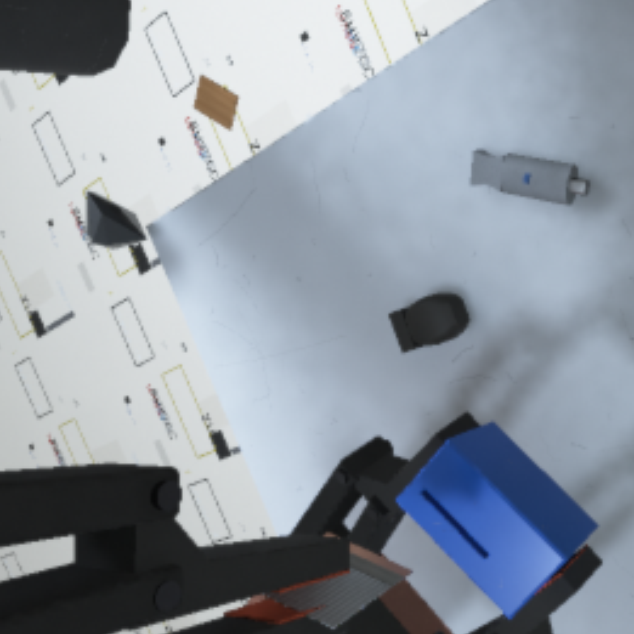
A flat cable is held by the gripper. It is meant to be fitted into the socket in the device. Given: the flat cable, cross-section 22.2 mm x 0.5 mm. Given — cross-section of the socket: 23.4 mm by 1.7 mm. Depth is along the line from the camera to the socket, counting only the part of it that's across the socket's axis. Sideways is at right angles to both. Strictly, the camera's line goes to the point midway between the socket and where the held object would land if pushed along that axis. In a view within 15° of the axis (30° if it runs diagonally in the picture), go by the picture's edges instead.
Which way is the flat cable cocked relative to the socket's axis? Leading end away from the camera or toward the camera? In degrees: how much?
Toward, 0.6 deg
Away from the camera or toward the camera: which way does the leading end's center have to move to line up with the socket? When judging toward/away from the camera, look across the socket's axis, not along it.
Toward
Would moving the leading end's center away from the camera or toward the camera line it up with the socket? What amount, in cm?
Toward, 0.75 cm
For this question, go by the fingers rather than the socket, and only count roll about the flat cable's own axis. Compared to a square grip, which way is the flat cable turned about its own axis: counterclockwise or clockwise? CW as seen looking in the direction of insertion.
Clockwise
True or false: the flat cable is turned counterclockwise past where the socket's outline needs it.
True
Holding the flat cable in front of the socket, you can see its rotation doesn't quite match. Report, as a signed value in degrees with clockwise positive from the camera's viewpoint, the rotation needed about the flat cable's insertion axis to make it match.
+23.6 degrees
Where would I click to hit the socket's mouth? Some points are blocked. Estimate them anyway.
(454, 523)
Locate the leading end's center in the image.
(369, 552)
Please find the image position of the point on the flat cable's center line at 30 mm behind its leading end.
(291, 599)
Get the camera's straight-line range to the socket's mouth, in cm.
22.0 cm
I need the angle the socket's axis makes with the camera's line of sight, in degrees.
27.8 deg
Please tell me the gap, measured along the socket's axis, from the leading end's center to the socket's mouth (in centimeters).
2.71 cm
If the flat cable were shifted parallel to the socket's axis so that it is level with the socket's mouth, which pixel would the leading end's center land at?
(422, 521)
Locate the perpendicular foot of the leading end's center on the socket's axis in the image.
(405, 554)
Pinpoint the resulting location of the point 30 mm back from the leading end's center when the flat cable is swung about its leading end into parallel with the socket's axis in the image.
(291, 597)
